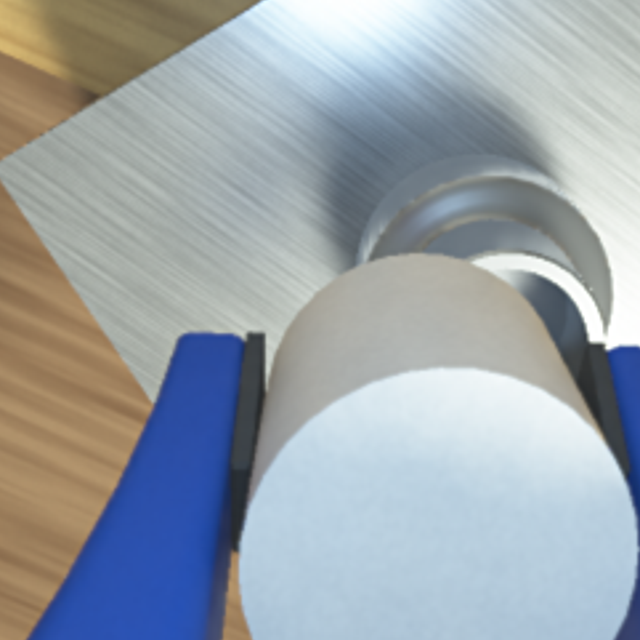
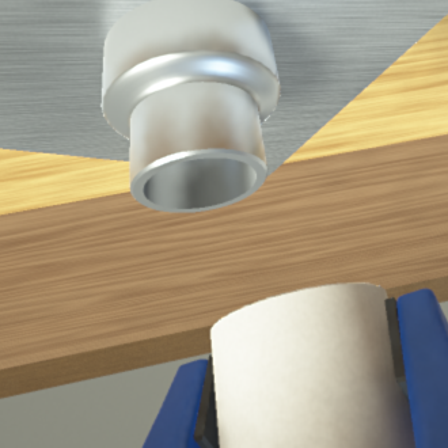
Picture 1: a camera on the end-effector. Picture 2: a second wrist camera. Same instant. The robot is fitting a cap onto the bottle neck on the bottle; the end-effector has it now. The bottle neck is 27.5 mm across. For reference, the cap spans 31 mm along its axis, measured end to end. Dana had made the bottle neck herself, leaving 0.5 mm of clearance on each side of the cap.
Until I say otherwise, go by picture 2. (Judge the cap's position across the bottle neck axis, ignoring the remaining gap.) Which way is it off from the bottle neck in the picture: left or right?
Right

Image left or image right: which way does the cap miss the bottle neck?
Image right

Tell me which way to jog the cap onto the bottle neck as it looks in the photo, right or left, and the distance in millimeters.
Left, 15 millimeters

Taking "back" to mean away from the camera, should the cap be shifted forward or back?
back

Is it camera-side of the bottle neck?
Yes.

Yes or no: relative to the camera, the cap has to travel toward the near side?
No
